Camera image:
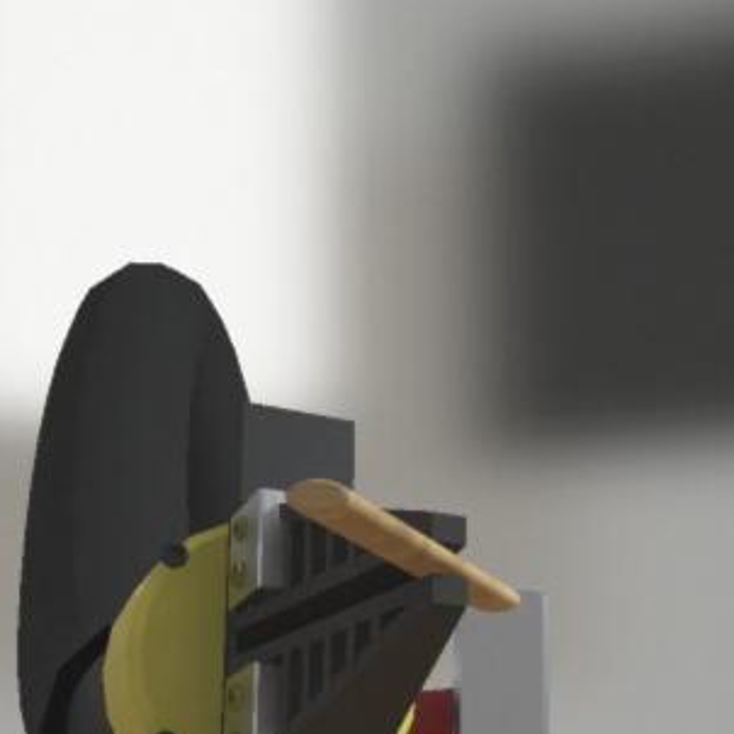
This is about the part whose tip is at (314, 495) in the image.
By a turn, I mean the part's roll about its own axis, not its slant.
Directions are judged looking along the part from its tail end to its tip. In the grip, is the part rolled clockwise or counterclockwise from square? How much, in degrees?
13 deg counterclockwise

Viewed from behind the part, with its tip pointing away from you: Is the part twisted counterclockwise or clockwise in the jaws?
Counterclockwise

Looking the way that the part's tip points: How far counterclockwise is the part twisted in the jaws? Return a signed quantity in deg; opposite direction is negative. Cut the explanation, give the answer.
13

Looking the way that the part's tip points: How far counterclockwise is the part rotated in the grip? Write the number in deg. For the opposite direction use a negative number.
13
